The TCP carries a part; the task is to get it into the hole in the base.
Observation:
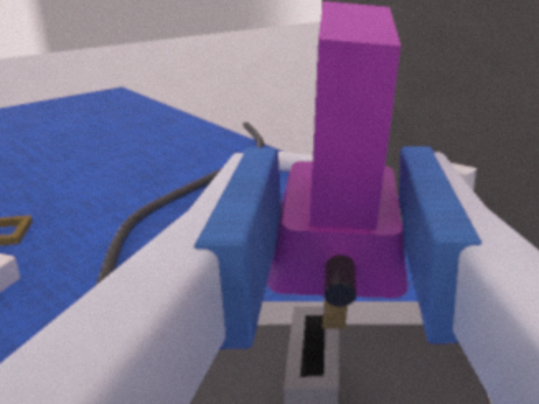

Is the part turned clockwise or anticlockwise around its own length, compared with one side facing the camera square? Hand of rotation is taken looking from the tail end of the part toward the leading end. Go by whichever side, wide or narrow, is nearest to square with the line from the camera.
Anticlockwise
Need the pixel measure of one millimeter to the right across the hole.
4.2
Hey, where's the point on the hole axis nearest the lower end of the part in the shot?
(313, 304)
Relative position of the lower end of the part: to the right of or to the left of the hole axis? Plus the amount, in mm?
5 mm right
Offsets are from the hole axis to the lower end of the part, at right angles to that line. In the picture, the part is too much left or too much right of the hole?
Too much right
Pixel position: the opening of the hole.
(313, 343)
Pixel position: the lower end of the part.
(334, 296)
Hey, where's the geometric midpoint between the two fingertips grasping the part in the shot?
(340, 185)
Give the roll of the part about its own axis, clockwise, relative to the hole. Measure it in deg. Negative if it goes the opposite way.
0
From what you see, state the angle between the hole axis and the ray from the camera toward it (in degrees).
48
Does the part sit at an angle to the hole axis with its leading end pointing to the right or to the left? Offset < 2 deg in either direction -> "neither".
Left
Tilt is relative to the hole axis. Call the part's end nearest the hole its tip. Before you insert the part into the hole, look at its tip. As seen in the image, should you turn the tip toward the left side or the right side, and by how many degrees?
The right side, 3 degrees
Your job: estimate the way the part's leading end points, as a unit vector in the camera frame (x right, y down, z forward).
[-0.10, 0.85, 0.52]
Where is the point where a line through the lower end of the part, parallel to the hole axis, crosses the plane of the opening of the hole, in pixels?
(333, 335)
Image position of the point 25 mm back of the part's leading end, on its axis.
(341, 209)
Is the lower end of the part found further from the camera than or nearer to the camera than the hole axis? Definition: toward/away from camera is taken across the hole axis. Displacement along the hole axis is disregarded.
Further
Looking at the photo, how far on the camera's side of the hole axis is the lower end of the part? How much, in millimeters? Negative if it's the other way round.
-3
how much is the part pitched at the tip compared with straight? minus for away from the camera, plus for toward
-7°
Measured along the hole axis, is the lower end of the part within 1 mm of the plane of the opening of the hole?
No
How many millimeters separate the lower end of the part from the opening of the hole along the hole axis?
12 mm
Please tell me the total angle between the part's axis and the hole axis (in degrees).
8
